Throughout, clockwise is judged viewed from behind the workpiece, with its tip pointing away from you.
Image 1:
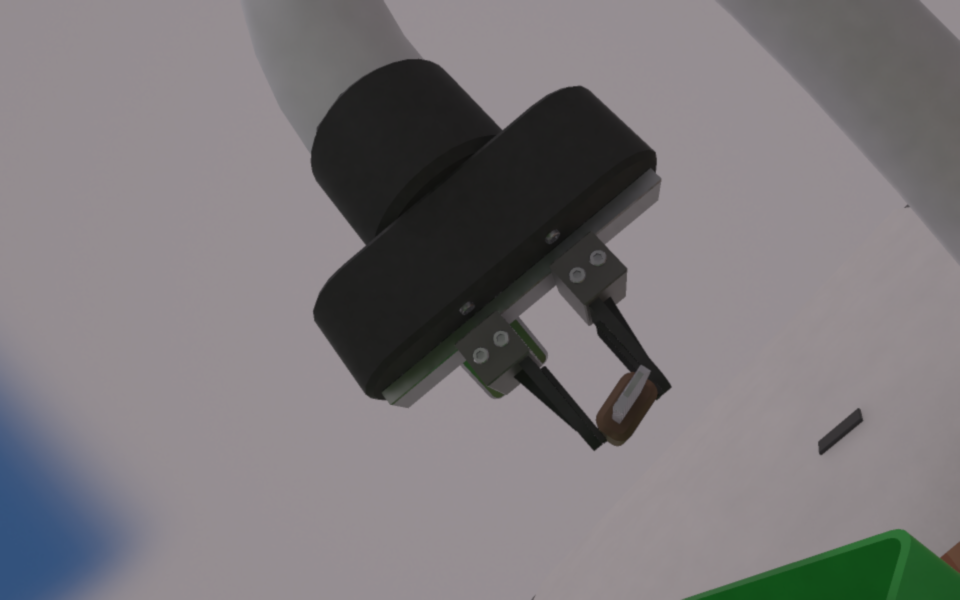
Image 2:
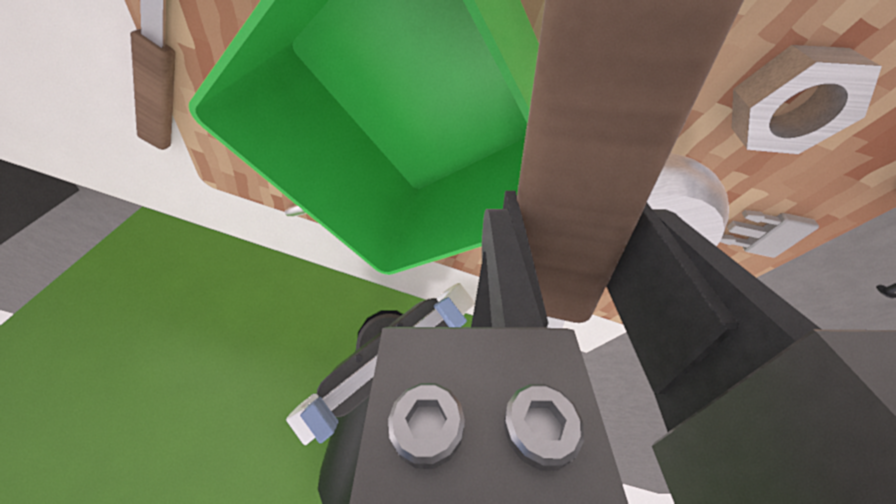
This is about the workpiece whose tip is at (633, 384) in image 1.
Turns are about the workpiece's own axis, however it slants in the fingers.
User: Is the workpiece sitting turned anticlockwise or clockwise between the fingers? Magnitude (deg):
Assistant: 16 degrees clockwise
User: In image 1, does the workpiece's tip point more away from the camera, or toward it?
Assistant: Toward
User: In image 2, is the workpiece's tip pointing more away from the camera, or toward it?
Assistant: Away
